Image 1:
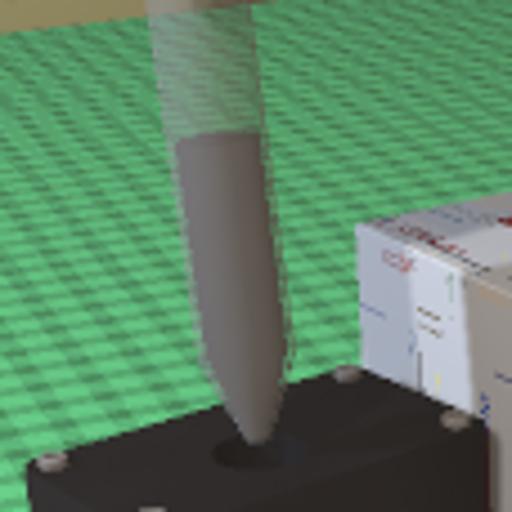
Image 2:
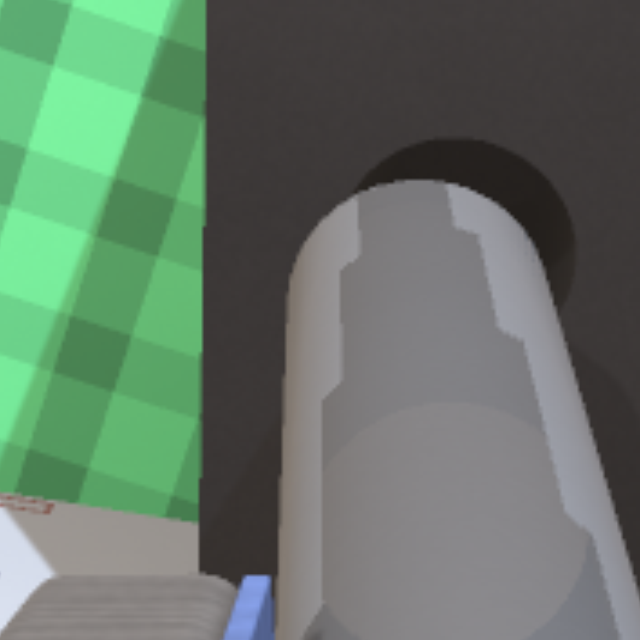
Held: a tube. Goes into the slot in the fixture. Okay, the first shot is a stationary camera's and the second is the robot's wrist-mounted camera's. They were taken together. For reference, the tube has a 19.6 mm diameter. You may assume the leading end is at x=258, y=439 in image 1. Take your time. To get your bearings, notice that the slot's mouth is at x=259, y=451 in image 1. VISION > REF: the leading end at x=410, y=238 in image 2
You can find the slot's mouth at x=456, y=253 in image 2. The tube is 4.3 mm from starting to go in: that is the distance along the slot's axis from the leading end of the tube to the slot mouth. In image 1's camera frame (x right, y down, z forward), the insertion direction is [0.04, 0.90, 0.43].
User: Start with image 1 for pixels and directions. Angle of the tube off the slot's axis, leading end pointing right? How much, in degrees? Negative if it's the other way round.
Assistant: 4
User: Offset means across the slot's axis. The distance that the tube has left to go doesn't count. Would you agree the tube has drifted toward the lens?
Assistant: Yes
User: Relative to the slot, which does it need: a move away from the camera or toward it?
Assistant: away
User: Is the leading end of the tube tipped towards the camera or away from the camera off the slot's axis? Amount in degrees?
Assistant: towards, 5°
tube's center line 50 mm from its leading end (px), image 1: x=225, y=199
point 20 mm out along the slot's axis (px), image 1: x=253, y=360
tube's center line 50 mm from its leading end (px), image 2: x=438, y=460
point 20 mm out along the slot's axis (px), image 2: x=441, y=328
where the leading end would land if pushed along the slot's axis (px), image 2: x=413, y=224
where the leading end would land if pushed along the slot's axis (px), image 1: x=260, y=459
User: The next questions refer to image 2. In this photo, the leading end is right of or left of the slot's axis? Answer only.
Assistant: left
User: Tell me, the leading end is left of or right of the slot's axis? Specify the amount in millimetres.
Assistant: left, 4.0 mm
